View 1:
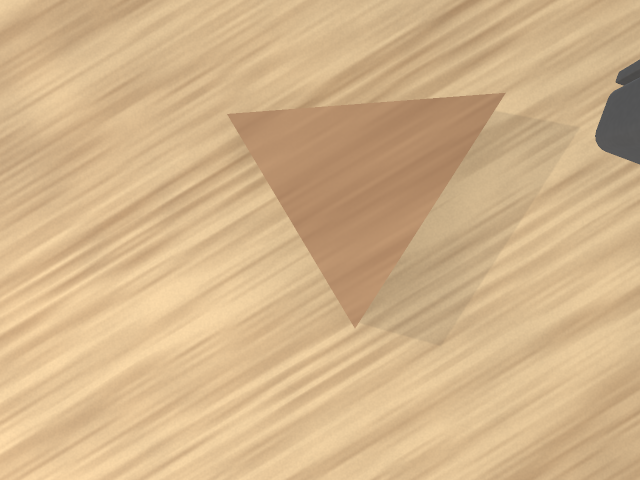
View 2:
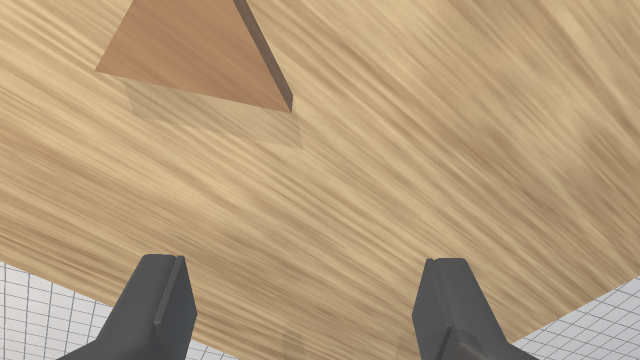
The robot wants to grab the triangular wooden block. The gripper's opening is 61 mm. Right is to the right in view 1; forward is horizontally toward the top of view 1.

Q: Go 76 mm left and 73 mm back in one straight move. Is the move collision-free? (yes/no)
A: yes
